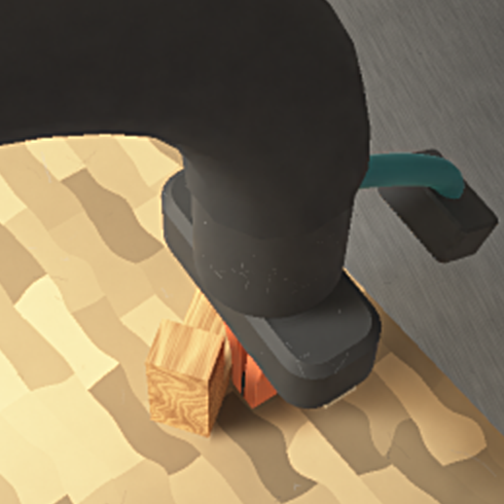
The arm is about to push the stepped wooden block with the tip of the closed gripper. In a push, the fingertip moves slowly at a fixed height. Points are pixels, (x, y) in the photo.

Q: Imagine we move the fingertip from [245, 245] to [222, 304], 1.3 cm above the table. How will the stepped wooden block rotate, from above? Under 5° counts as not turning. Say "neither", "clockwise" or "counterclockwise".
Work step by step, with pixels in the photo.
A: In the photo, it goes mostly down.
The center of mass is at [196, 362]. Projected to the push's height, it's at [196, 372].
The push's line passes through the center of mass.
Pushing down, through the center of mass, slides it with almost no turn.
Answer: neither
